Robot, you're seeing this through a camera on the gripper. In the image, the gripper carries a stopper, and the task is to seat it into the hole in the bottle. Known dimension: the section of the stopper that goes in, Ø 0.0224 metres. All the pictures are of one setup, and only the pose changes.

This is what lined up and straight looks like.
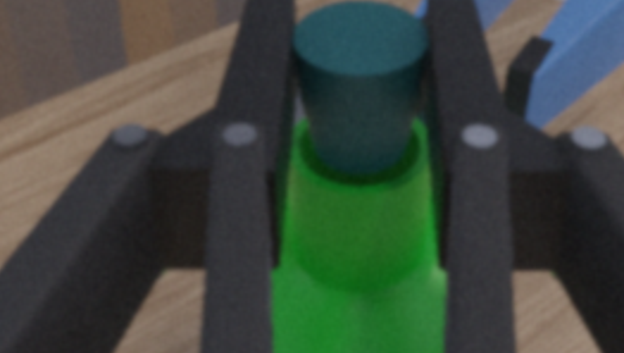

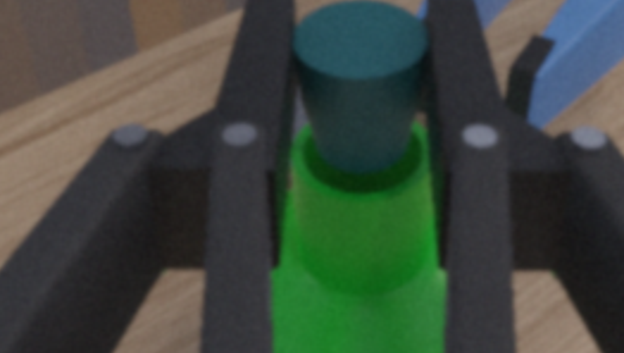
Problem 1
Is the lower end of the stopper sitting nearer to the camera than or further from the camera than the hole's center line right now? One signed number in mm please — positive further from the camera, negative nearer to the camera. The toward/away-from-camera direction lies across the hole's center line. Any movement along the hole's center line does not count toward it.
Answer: 0.0

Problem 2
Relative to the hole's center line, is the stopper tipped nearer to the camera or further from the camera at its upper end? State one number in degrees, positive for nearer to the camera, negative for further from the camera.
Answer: 0
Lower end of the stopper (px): (361, 141)
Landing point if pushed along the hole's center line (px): (361, 151)
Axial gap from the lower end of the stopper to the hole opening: 2.5 mm

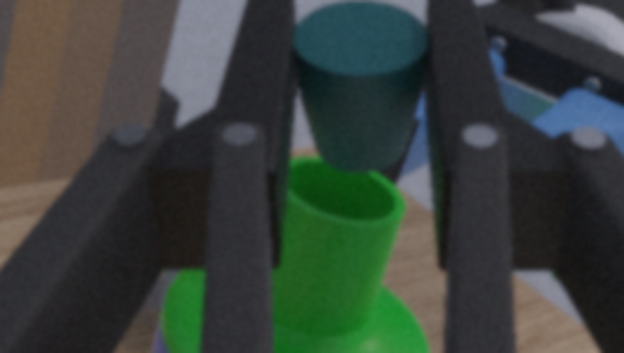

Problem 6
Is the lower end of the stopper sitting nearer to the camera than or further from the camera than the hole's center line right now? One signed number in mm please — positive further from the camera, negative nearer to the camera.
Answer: -8.5

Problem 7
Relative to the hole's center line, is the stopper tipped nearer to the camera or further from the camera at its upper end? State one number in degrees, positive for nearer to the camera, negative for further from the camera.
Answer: 17
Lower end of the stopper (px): (359, 142)
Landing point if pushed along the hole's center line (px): (339, 209)
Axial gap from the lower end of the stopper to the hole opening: 14.6 mm

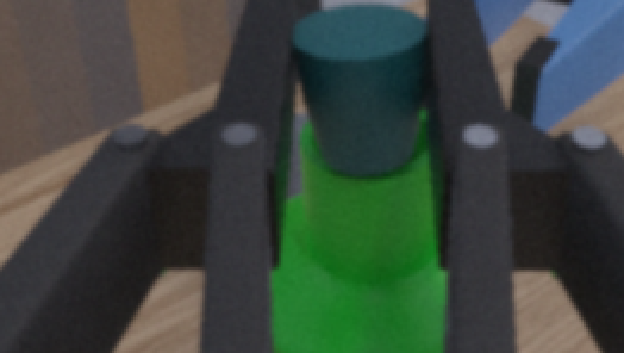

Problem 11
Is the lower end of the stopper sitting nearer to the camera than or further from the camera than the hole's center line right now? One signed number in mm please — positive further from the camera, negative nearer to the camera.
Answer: -6.8

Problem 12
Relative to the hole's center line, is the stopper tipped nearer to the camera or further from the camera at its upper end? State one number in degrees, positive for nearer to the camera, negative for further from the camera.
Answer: -5
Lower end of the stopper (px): (367, 149)
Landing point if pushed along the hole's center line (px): (367, 157)
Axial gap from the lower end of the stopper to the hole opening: 1.8 mm

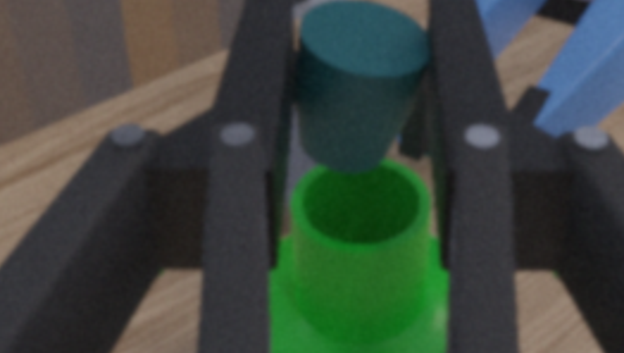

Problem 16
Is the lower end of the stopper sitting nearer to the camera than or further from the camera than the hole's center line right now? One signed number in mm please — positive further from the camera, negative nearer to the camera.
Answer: 2.1

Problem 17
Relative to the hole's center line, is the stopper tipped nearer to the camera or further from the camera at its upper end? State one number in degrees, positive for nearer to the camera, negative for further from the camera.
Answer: 0
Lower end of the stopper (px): (343, 141)
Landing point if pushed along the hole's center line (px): (343, 193)
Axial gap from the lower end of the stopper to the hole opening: 13.2 mm

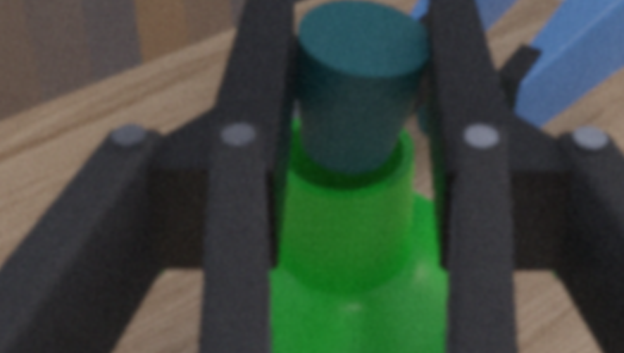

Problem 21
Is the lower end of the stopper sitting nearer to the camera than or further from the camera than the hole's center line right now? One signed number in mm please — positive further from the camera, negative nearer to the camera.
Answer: -2.0

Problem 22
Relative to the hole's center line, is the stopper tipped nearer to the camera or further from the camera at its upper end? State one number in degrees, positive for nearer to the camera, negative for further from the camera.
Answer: 0
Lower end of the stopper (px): (346, 141)
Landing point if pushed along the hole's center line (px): (346, 156)
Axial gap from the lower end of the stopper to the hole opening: 3.7 mm

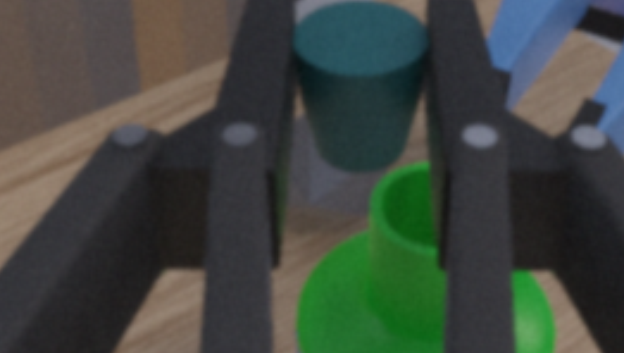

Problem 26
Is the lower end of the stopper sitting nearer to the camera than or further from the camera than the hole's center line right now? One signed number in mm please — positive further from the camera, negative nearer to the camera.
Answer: -5.7

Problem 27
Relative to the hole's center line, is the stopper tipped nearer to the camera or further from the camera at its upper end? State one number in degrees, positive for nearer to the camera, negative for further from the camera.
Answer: 0
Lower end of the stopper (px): (360, 142)
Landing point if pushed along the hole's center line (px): (357, 220)
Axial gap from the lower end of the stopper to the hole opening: 20.1 mm

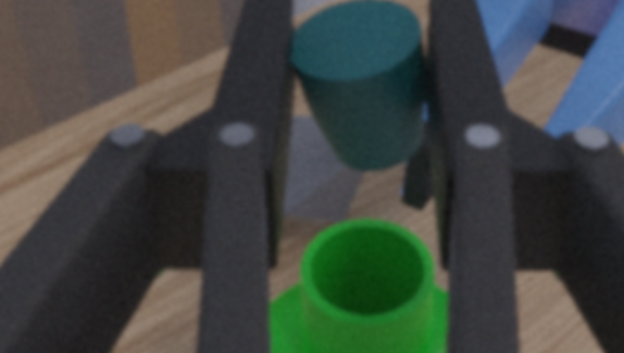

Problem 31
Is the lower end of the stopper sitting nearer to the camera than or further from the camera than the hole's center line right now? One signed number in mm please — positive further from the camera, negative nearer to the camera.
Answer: 6.0

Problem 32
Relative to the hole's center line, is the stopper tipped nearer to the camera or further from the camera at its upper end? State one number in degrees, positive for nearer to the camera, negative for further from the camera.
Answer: 0
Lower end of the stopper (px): (377, 139)
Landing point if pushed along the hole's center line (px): (375, 246)
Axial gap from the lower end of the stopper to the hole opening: 29.7 mm
